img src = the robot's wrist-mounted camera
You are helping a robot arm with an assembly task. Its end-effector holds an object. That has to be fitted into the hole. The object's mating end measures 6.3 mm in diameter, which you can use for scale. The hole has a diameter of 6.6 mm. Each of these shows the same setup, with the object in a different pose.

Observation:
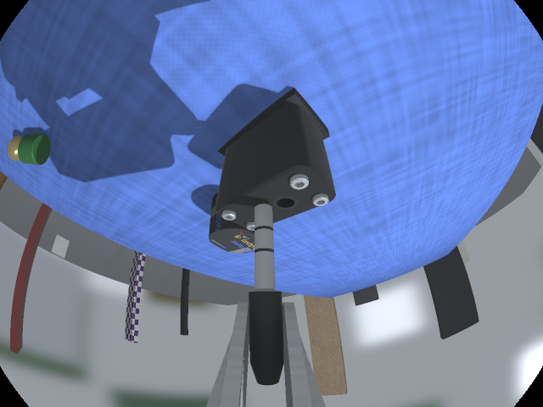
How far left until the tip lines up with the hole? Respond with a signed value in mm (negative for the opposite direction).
-8
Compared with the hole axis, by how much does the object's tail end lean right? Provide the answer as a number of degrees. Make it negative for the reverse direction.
2
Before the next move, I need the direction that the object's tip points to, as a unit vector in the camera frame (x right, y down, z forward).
[-0.03, -0.87, 0.50]
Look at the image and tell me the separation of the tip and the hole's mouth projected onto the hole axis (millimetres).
1 mm

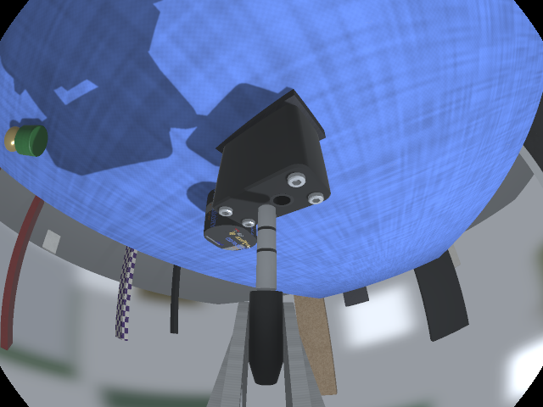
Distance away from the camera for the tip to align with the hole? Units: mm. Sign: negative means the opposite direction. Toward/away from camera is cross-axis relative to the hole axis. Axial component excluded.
1
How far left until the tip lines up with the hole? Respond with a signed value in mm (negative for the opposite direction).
-5
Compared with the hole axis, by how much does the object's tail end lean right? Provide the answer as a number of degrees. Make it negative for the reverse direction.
0
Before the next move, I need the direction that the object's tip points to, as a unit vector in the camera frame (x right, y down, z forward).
[0.00, -0.86, 0.52]
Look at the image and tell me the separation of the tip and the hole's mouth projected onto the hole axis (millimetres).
3 mm
